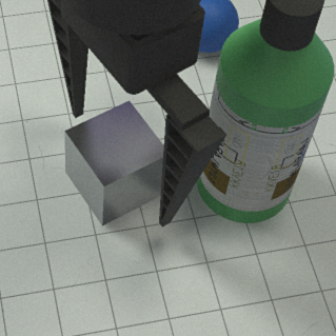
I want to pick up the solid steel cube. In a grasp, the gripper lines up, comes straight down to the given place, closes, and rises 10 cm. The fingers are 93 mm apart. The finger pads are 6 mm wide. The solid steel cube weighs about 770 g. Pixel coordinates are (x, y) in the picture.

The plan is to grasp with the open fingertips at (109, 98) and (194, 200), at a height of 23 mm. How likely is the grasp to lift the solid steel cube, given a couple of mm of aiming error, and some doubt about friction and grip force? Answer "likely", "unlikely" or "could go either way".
could go either way
